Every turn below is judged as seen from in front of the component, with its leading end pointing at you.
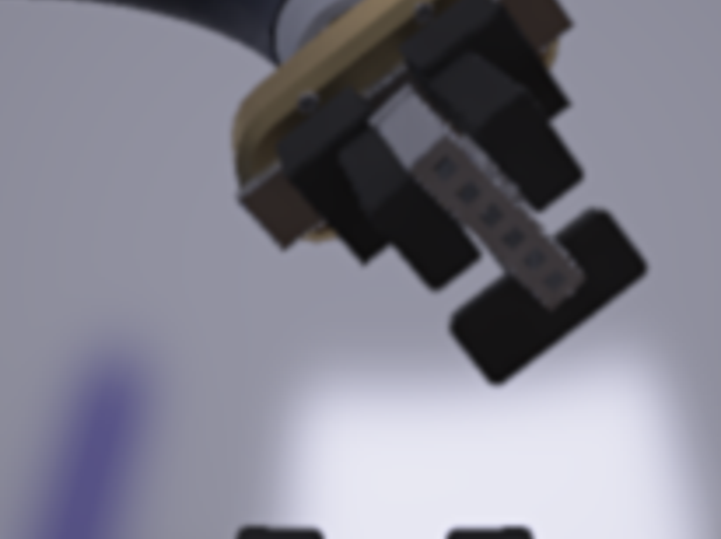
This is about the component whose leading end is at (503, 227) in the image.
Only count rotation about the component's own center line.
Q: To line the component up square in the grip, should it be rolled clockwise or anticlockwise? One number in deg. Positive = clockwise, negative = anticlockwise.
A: 6
